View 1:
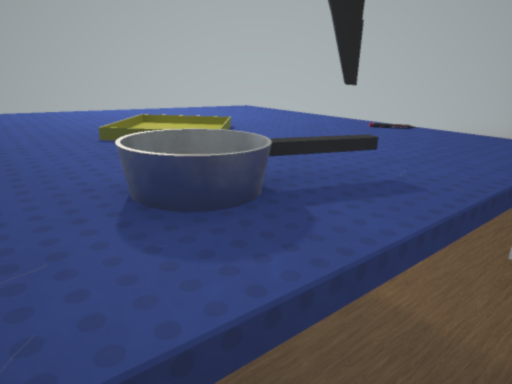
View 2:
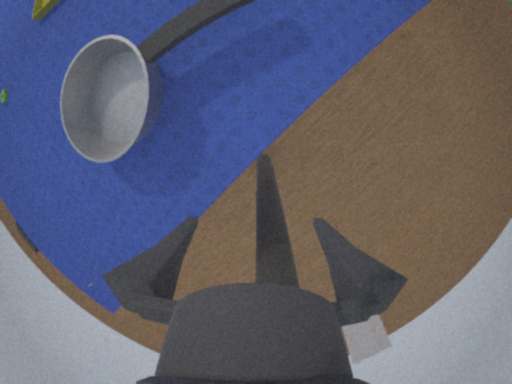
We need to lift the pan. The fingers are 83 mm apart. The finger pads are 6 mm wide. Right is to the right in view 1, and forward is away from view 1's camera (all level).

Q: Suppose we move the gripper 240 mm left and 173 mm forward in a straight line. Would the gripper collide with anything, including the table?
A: No
